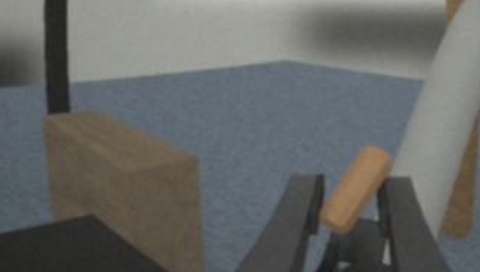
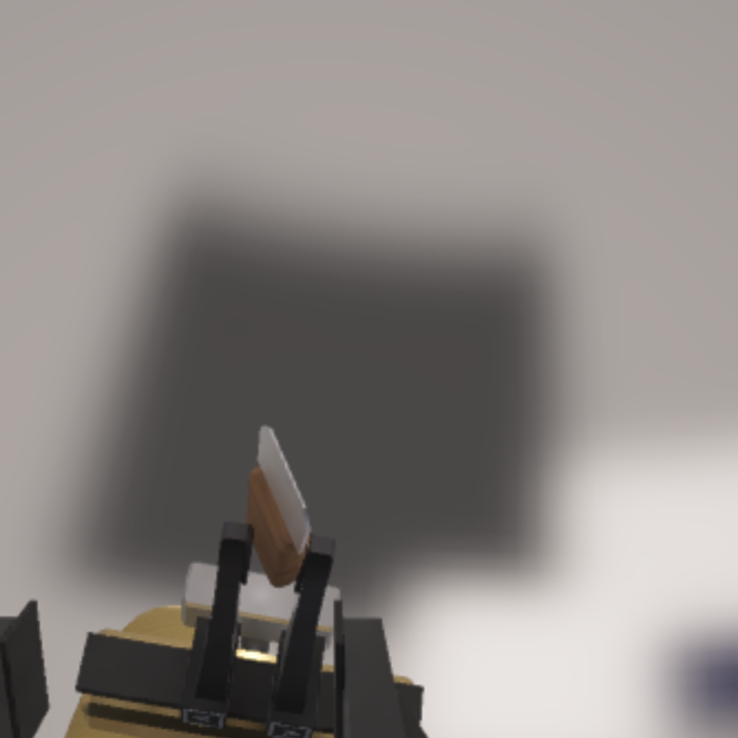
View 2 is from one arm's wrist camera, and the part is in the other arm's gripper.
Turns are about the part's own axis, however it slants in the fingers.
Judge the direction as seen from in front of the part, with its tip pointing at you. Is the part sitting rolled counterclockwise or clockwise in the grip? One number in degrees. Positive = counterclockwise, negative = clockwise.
31.9

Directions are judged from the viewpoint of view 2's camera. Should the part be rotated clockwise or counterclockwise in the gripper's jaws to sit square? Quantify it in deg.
clockwise, 31.9 degrees

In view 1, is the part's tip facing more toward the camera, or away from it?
away
